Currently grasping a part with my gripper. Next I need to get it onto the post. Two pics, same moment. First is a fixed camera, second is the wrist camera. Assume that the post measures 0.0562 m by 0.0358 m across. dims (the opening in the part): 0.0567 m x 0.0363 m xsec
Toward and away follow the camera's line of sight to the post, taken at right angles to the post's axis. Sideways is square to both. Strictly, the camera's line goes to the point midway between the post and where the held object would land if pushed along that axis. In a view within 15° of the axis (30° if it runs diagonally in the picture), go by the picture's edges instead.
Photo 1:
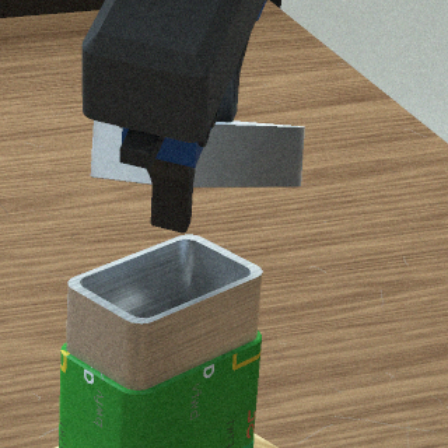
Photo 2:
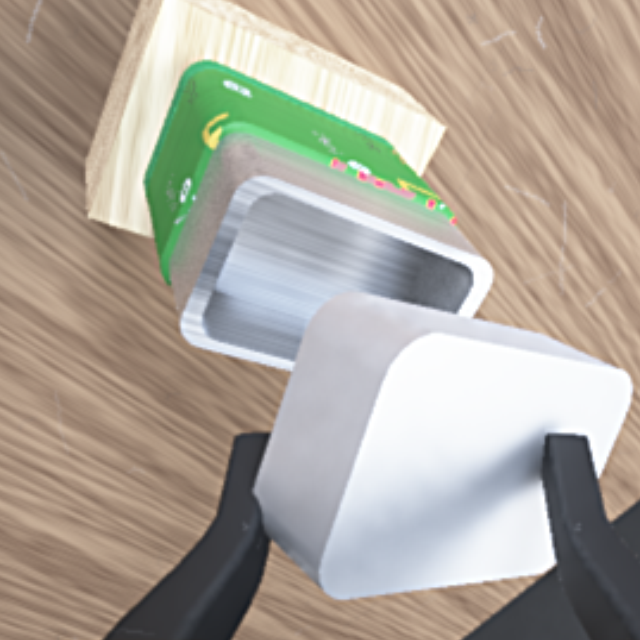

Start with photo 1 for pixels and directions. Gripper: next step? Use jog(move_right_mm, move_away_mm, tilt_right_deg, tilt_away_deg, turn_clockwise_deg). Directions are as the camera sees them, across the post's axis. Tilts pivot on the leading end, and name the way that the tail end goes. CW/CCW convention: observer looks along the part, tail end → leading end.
jog(-7.8, -2.3, 0, -22, 0)
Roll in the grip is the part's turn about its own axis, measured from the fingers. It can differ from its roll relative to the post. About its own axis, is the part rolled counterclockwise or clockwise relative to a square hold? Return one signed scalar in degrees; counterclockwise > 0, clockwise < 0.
-25.5
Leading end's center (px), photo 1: [197, 181]
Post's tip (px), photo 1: [166, 276]
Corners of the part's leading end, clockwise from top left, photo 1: [80, 176], [217, 176], [310, 187], [173, 187]
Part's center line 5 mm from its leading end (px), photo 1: [198, 165]
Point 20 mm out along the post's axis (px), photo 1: [169, 219]
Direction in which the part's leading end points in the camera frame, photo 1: [-0.06, 1.00, 0.07]
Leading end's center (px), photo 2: [420, 424]
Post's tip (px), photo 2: [344, 301]
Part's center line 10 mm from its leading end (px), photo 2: [459, 449]
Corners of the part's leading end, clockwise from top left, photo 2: [319, 282], [562, 338], [489, 521], [237, 534]
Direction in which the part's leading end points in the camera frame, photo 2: [-0.64, -0.38, 0.67]
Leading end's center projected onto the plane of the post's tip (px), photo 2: [366, 327]
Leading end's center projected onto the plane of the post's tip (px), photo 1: [191, 274]
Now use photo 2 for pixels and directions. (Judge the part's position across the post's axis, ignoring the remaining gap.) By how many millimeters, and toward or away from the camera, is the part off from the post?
8 mm away from the camera.
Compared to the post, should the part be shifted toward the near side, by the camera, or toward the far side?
Toward the near side, 8 mm.
